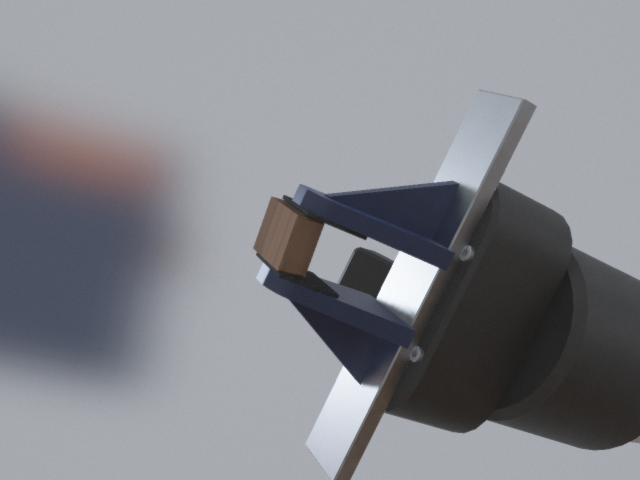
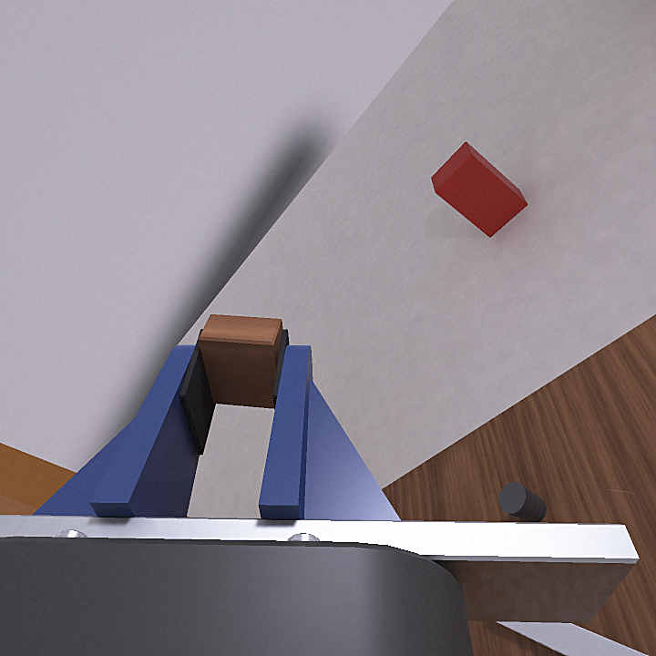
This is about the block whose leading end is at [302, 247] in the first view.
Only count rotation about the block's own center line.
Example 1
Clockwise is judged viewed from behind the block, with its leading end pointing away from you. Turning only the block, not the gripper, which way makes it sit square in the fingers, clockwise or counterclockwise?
Counterclockwise

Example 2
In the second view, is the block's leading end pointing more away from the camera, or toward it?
Away

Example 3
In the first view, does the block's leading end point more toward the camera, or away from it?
Toward

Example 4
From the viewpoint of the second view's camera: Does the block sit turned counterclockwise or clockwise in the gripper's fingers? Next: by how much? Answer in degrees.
Clockwise, 6°

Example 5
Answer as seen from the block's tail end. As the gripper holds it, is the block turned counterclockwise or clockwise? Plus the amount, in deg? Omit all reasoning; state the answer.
Clockwise, 6°

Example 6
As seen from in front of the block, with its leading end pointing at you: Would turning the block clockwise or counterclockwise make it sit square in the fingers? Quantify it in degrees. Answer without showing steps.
Clockwise, 6°
